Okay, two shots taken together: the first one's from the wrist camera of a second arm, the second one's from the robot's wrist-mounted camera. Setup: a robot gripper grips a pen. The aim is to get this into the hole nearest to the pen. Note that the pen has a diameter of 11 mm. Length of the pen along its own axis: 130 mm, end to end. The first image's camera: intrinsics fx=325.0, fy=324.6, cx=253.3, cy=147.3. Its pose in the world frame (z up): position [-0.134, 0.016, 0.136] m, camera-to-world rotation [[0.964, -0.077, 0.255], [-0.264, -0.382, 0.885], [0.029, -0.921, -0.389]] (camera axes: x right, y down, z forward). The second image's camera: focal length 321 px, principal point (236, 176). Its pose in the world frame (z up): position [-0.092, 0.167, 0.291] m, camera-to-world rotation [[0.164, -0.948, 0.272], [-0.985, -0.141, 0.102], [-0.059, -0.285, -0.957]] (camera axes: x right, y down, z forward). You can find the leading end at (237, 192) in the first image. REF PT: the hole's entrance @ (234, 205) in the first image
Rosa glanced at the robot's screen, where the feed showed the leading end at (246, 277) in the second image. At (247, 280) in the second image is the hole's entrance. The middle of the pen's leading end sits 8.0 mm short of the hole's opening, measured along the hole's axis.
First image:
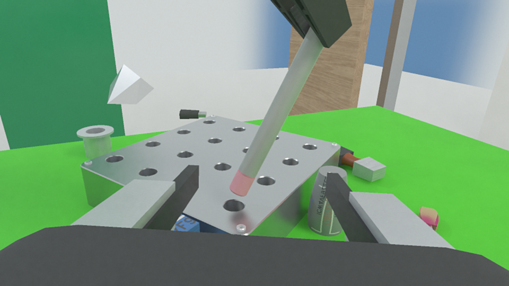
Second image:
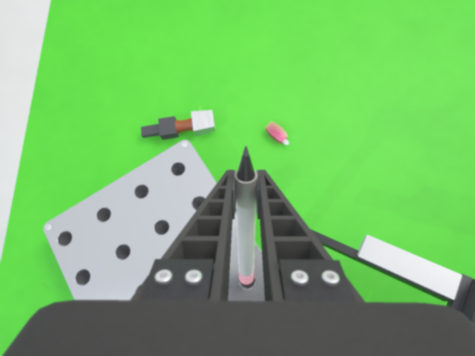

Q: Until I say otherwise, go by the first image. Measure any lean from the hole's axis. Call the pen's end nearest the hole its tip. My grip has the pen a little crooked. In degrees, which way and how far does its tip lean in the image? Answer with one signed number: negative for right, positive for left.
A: 25°

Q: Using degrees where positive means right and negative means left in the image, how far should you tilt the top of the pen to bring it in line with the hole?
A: -25°

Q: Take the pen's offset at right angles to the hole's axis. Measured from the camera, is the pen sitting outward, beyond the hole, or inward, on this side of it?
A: Outward

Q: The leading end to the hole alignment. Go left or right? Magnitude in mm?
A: left, 1.7 mm

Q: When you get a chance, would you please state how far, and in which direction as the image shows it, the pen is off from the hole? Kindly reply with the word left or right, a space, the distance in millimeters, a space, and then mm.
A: right 1.7 mm

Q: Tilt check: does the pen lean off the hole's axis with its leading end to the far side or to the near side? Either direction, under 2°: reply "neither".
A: near side

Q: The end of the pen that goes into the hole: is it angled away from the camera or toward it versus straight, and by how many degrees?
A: Toward the camera, 9°
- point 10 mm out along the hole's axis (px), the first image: (234, 190)
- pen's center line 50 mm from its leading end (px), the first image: (277, 114)
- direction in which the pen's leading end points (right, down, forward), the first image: [-0.45, 0.87, 0.19]
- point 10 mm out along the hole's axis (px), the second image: (246, 280)
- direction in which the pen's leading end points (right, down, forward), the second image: [0.02, 0.69, 0.73]
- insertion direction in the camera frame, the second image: [0.06, 0.29, 0.96]
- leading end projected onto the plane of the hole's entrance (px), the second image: (246, 277)
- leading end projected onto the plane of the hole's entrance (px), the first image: (236, 204)
